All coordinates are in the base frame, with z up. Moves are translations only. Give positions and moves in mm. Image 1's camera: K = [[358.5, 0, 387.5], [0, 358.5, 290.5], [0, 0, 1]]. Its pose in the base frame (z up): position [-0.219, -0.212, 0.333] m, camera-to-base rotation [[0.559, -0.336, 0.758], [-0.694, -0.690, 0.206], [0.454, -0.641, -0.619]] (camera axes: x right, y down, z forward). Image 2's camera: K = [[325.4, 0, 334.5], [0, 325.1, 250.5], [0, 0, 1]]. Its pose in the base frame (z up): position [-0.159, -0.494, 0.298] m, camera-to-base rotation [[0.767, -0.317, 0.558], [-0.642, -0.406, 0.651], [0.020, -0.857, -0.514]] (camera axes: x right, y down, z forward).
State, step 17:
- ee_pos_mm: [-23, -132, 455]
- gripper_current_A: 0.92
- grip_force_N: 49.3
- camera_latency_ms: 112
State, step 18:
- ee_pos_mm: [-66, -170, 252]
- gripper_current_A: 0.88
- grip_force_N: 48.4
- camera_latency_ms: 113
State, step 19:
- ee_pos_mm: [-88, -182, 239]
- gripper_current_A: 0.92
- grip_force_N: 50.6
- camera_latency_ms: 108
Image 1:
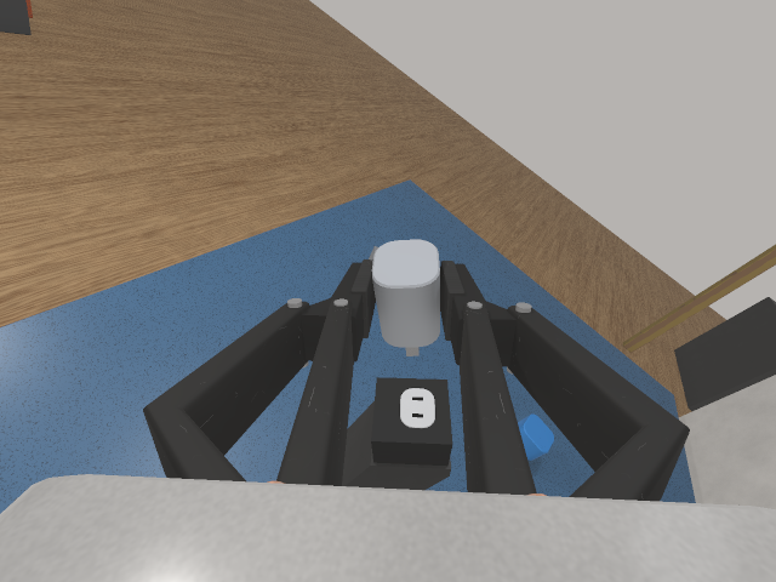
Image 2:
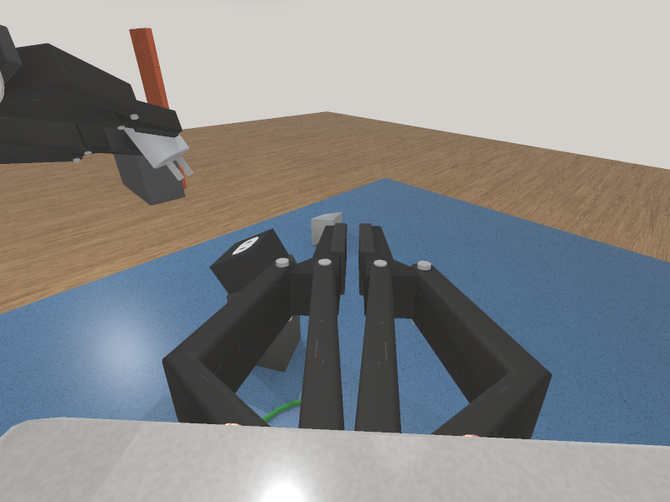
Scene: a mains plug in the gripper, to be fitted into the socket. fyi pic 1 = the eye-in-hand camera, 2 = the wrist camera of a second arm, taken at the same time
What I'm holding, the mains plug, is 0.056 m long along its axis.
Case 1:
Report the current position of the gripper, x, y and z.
[-88, -182, 239]
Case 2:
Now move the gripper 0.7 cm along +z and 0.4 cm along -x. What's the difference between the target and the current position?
[-4, 0, 7]
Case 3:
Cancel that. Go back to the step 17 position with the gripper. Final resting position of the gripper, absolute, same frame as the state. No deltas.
[-23, -132, 455]
